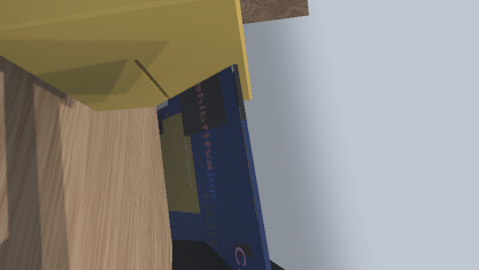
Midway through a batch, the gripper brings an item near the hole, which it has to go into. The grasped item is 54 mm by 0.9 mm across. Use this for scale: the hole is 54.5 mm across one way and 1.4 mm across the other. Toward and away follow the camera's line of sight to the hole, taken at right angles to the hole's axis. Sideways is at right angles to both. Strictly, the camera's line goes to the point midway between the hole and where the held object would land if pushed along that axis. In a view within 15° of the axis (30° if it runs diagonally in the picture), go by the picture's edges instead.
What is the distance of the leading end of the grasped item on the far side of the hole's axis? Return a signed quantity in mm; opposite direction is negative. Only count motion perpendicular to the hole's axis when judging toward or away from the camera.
-9.7
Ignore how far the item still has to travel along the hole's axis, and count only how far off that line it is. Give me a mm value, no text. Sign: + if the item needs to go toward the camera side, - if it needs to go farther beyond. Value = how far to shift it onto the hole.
-9.7
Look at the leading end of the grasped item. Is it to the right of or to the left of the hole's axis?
right
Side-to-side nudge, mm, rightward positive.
-8.1 mm
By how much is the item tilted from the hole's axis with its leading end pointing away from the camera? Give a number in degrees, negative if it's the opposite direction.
-1.4
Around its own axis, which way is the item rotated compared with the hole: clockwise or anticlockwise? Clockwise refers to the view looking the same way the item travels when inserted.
clockwise
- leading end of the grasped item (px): [188, 88]
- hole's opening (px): [154, 83]
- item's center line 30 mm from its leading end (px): [206, 216]
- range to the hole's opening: 15.8 cm
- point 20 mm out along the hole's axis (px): [163, 158]
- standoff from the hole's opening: 4.1 mm
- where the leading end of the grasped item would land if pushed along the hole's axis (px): [186, 72]
